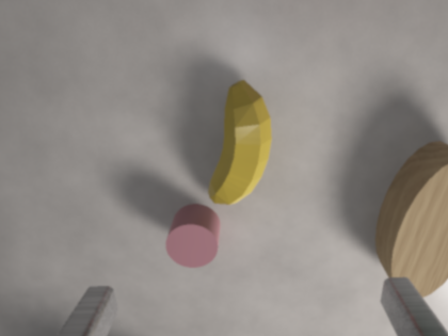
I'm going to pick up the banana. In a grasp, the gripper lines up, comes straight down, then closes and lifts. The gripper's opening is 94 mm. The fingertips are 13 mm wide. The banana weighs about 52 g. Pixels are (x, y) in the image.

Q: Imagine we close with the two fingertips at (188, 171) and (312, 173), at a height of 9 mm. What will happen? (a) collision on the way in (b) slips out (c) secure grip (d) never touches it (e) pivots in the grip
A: c
